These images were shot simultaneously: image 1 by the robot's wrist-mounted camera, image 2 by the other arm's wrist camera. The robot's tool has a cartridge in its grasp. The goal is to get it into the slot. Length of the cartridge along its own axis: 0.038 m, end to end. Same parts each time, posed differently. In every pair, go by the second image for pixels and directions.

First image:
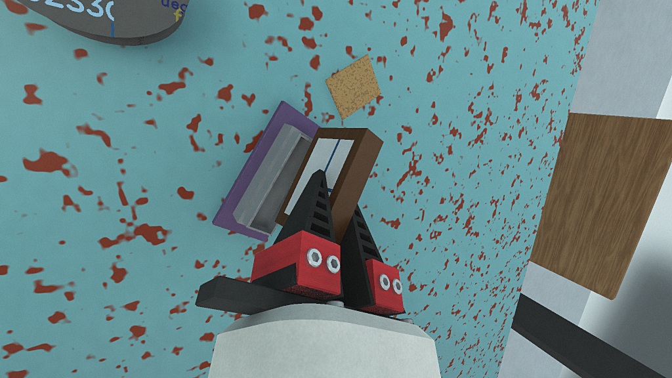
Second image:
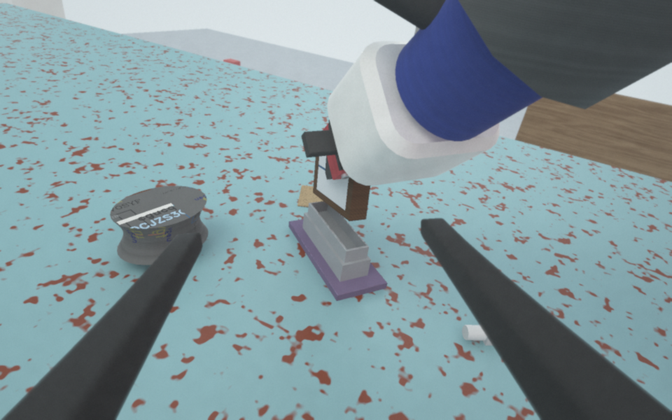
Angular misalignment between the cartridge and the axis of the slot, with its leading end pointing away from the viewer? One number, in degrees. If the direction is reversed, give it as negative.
-10
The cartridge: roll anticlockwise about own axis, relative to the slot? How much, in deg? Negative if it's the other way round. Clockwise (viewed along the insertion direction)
0
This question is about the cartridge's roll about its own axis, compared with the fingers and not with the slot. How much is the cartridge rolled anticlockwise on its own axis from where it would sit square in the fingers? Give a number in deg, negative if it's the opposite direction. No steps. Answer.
+1
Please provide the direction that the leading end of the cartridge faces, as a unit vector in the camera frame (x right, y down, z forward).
[-0.09, 0.93, 0.35]
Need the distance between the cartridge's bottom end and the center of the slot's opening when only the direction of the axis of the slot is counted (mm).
7.6 mm

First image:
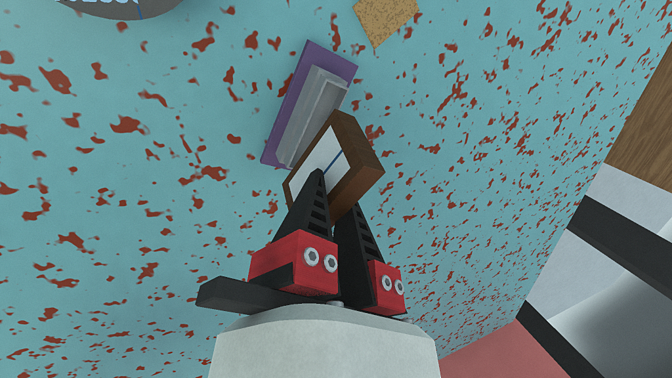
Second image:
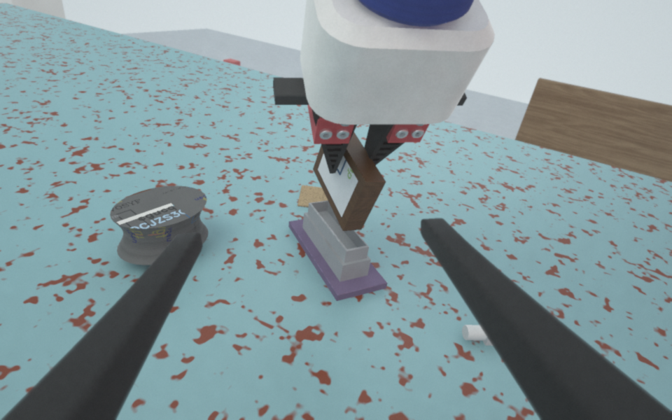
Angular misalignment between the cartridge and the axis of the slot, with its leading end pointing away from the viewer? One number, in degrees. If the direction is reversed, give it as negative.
+10
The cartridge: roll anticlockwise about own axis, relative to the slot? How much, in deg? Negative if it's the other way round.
-2
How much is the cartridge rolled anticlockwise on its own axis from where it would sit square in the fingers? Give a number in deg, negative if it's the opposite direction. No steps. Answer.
+10
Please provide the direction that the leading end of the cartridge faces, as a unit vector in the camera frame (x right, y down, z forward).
[-0.29, 0.70, 0.65]
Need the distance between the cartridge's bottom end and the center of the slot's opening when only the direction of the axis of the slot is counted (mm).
23.2 mm

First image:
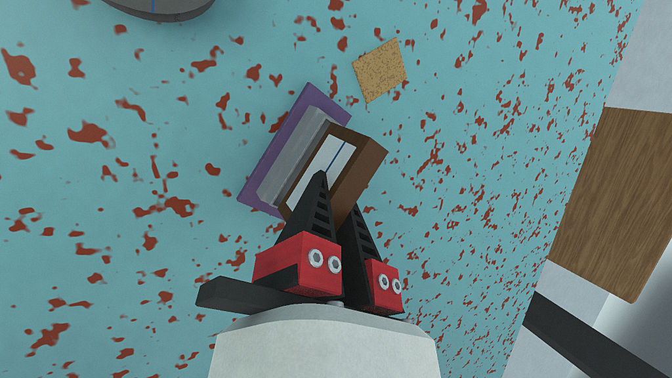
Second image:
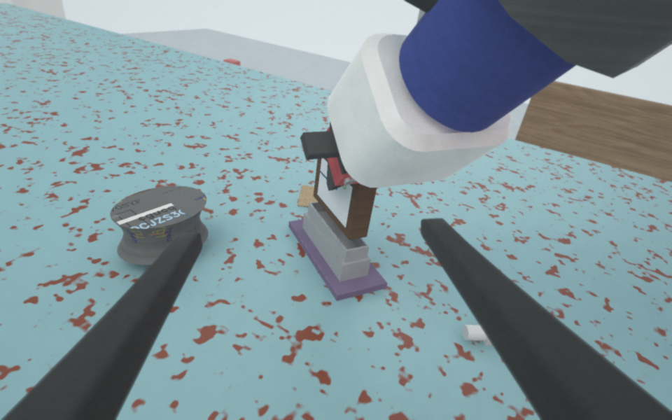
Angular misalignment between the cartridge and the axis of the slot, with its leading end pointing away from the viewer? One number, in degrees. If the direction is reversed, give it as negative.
0
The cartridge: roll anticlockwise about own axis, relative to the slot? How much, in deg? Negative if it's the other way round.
0
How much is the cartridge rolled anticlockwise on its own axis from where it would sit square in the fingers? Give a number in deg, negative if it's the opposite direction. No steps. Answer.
0
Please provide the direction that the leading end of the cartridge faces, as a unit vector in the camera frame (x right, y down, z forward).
[-0.12, 0.85, 0.51]
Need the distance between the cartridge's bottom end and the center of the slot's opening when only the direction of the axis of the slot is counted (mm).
6.2 mm

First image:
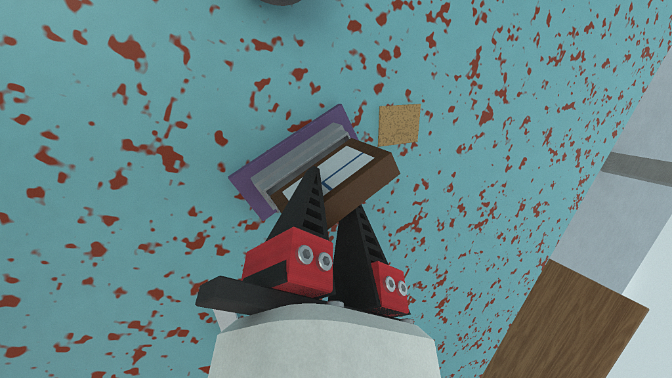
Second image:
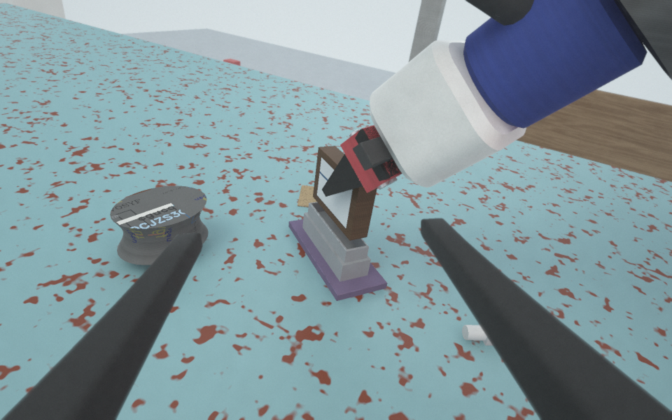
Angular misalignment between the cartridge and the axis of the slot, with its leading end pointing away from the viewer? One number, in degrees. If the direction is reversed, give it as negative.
0
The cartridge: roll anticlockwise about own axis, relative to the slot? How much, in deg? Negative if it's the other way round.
+1
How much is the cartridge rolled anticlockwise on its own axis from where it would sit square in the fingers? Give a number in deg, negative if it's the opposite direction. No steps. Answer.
-25
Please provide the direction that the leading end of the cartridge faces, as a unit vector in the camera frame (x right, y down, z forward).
[-0.12, 0.85, 0.51]
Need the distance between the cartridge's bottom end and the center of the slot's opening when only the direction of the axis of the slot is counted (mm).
5.8 mm
